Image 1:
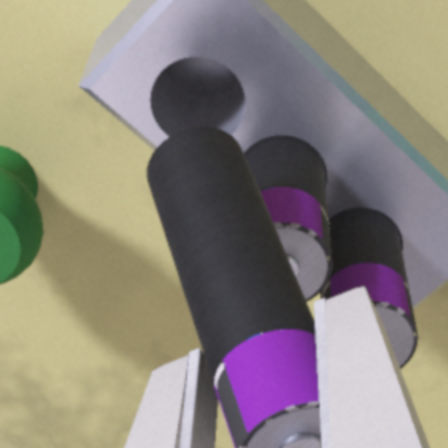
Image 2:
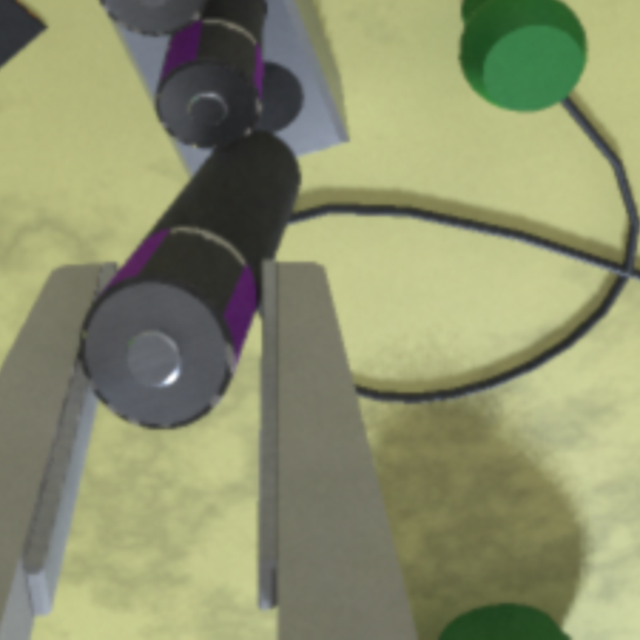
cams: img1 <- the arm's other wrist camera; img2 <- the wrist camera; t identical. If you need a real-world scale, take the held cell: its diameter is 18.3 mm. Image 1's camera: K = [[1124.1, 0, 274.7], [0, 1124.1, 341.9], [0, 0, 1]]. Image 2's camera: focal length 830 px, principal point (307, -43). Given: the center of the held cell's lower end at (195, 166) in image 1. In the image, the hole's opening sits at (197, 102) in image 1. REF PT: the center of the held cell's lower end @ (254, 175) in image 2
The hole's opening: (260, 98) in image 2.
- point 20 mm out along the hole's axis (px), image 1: (191, 144)
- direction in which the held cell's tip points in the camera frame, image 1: [-0.28, -0.72, 0.63]
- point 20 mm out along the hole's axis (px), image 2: (258, 152)
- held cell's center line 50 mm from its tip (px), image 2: (188, 294)
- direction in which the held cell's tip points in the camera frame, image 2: [0.11, -0.05, 0.99]
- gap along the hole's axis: 28.5 mm
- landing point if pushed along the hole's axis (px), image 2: (257, 94)
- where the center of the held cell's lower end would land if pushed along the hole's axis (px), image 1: (203, 105)
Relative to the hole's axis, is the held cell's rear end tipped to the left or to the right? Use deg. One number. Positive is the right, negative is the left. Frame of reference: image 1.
18
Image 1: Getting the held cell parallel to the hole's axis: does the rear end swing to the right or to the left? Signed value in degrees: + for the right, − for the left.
-18
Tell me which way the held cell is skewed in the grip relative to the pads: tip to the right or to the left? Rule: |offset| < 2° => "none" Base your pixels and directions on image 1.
left
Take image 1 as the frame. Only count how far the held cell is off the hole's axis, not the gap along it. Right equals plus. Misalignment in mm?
1.2 mm
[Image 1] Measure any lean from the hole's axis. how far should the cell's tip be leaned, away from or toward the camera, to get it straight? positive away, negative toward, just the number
+12°
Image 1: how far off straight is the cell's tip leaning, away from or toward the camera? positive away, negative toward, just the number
-12°
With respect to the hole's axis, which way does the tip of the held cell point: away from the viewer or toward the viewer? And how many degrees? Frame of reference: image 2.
away, 20°
